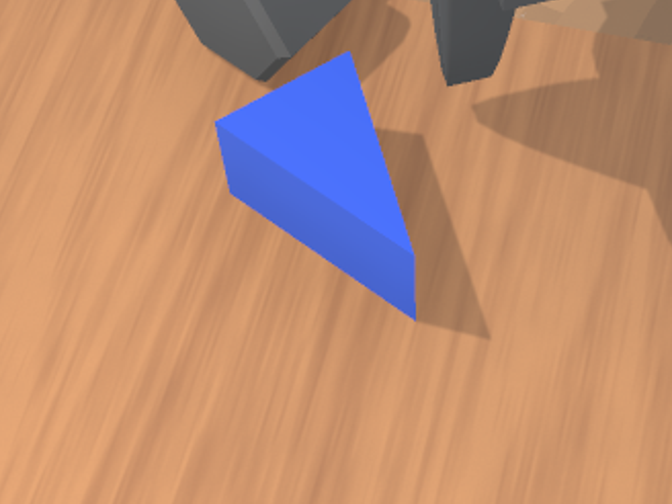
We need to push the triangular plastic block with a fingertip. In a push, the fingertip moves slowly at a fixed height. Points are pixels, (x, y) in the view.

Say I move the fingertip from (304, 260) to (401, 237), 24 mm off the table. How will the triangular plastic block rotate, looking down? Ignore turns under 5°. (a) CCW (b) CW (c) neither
a
